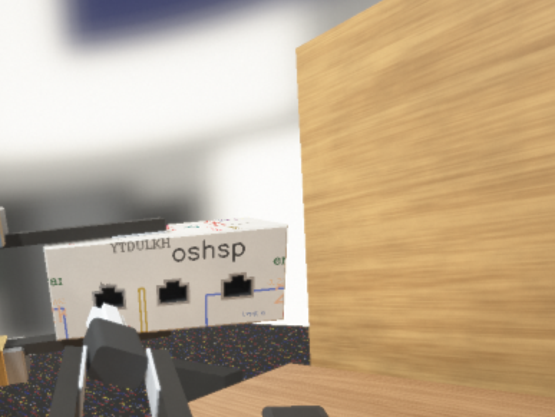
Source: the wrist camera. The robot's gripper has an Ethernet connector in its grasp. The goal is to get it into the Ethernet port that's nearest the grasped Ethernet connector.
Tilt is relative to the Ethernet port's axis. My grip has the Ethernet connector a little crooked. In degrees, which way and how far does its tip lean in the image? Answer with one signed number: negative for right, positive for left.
7°
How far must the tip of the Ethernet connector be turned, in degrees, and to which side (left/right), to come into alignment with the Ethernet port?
7 degrees, right
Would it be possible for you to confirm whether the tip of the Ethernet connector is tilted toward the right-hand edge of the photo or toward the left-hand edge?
It is tilted toward the left-hand edge.
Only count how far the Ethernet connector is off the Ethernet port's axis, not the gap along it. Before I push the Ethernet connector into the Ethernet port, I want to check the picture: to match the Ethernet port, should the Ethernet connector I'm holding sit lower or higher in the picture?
lower
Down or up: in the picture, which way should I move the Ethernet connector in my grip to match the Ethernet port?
down
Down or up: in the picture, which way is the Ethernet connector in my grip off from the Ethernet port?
up
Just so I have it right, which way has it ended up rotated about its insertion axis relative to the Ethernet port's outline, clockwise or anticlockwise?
Clockwise
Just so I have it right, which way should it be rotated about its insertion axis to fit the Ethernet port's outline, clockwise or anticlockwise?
Anticlockwise
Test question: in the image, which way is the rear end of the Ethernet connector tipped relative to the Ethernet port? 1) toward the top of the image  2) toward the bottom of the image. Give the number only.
2
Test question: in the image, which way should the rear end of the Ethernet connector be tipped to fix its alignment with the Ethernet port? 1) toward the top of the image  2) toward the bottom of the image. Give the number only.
1
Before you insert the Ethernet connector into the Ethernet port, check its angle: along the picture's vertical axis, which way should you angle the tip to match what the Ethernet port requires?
Down
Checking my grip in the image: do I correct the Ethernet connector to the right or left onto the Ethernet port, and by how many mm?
Right, 2 mm
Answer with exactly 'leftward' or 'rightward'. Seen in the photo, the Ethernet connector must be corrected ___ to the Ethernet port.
rightward
